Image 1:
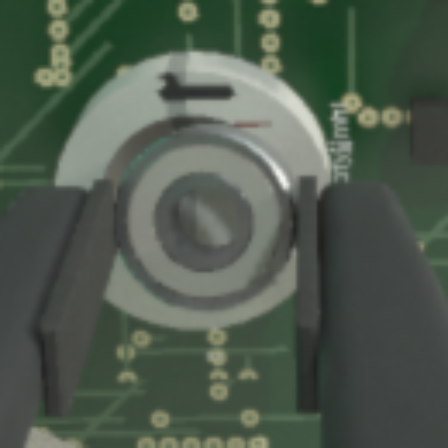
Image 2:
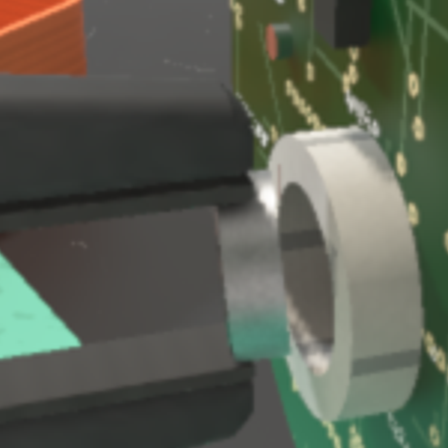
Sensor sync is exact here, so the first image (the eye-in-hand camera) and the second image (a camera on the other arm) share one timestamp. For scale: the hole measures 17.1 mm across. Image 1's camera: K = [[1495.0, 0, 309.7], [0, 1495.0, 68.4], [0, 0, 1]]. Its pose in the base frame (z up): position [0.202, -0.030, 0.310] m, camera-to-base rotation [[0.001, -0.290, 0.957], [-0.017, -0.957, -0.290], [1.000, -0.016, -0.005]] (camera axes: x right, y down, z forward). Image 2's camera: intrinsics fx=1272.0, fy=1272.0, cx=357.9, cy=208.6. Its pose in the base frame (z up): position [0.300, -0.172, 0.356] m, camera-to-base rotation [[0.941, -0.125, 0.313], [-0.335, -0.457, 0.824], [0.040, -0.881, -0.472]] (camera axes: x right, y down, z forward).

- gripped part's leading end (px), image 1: (213,212)
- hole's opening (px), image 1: (193,203)
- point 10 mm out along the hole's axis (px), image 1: (184,248)
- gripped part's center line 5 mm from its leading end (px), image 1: (203,222)
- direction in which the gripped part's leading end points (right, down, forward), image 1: [0.11, -0.07, 0.99]
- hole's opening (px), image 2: (303,278)
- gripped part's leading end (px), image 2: (280,262)
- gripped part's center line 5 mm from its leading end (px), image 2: (223,268)
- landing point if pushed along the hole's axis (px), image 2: (304,259)
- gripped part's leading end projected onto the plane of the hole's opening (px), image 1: (214,203)

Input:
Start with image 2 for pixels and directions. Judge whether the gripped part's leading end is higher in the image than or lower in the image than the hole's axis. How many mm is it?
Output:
higher, 1.6 mm

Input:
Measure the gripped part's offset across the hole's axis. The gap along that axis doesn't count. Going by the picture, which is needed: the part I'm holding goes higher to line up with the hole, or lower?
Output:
lower

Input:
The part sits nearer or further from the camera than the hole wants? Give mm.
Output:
Nearer, 1.1 mm.

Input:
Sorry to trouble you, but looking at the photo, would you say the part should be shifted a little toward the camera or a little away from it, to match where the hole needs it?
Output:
away

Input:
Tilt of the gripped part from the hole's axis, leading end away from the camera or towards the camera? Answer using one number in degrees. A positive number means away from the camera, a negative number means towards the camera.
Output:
-14

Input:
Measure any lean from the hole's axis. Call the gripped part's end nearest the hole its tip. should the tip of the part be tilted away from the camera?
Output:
yes

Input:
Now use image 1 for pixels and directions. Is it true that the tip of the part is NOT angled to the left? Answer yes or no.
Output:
yes

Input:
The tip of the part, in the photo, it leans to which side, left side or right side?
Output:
right
